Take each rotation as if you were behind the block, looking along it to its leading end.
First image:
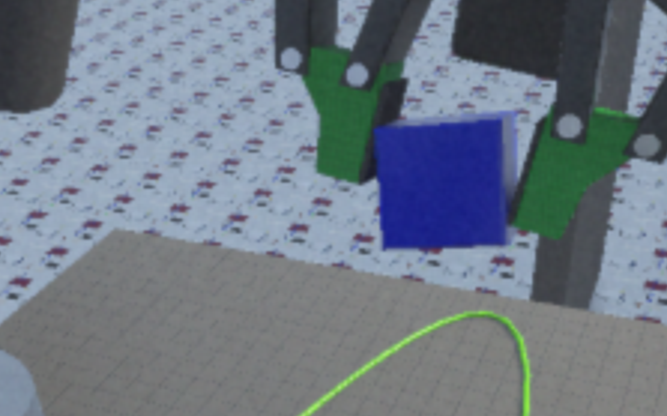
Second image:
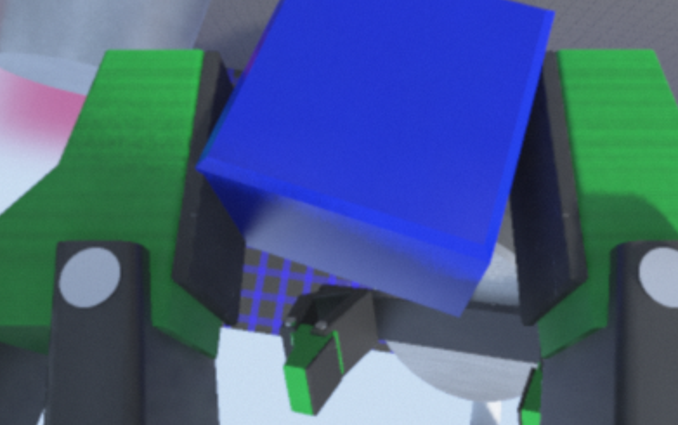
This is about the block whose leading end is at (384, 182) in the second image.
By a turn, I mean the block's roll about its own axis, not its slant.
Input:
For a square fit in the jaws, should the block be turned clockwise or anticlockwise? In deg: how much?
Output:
18 deg anticlockwise

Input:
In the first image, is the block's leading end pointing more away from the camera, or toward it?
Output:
toward

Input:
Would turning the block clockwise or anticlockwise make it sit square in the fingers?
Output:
anticlockwise
